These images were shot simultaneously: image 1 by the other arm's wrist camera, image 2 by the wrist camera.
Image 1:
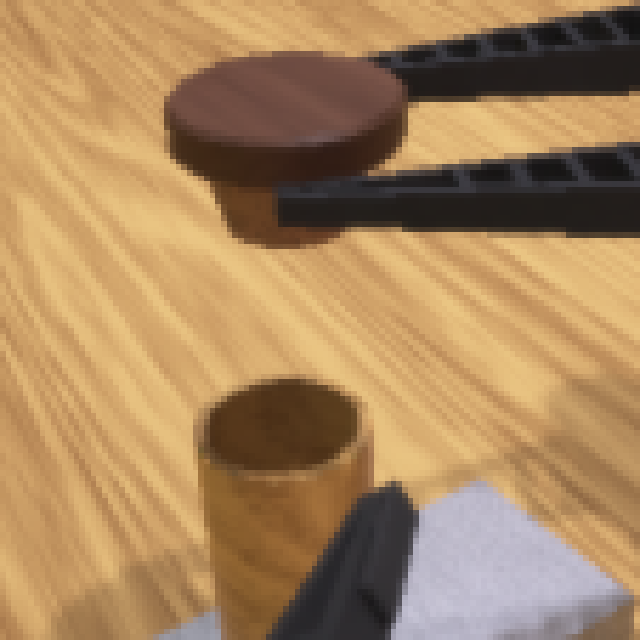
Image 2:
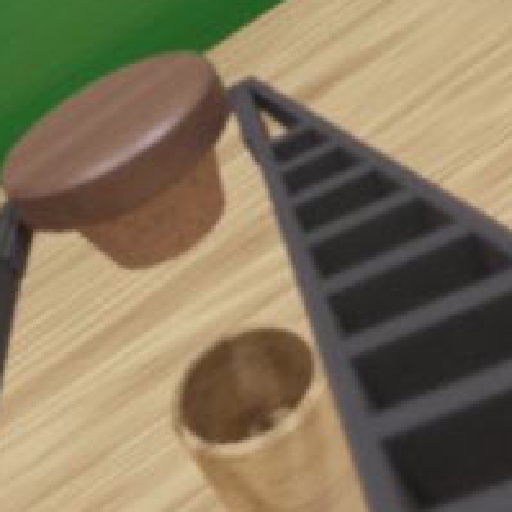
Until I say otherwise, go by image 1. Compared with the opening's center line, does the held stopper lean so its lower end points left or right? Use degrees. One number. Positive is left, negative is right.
0
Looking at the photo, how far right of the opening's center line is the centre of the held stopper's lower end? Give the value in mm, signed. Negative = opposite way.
3.8
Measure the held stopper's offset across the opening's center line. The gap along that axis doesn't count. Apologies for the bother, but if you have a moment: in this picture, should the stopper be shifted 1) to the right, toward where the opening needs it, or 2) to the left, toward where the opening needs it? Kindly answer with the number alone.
2
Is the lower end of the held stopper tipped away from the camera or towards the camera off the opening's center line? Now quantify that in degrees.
0°
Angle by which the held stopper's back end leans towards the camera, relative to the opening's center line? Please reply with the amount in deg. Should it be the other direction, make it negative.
0
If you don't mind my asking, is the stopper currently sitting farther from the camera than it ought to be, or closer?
farther
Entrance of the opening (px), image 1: (282, 424)
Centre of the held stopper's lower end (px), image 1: (290, 217)
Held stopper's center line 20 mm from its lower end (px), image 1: (285, 109)
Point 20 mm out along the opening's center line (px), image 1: (275, 331)
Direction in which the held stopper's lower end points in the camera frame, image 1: [-0.04, 0.84, 0.54]
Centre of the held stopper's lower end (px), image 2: (167, 225)
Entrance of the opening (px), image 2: (244, 382)
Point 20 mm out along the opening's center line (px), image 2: (197, 305)
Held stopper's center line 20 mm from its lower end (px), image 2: (110, 131)
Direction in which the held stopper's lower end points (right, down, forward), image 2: [0.49, 0.82, 0.31]
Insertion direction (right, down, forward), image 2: [0.49, 0.81, 0.31]
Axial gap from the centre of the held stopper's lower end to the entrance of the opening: 39.7 mm
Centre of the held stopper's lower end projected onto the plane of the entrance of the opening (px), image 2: (268, 388)
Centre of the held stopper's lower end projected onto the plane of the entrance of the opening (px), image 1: (301, 408)
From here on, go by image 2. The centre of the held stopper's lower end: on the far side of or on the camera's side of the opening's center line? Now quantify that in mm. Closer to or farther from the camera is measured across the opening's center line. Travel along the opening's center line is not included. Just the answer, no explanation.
Camera's side, 5.1 mm
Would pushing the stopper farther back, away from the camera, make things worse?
No
